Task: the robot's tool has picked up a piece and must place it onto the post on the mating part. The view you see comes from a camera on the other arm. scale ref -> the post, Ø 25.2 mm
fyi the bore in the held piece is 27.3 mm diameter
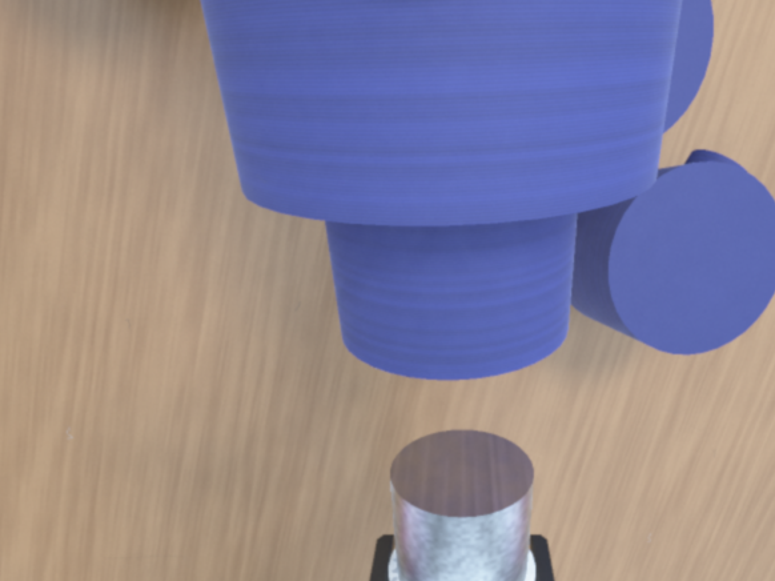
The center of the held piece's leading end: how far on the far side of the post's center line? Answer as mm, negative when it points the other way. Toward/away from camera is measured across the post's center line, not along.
-4

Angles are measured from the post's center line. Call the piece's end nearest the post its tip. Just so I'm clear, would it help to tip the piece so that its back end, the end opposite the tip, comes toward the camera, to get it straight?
No

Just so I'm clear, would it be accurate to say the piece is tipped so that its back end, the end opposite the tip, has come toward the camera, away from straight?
Yes
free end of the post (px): (462, 468)
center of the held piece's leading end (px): (454, 324)
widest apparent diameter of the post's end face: 144 px
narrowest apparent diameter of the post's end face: 87 px
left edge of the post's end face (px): (390, 469)
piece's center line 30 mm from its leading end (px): (446, 94)
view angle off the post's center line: 53°
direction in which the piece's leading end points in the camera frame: [0.03, 0.86, 0.52]
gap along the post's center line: 29 mm
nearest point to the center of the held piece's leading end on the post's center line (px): (462, 315)
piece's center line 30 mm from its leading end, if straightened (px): (453, 93)
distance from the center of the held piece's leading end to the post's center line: 4 mm
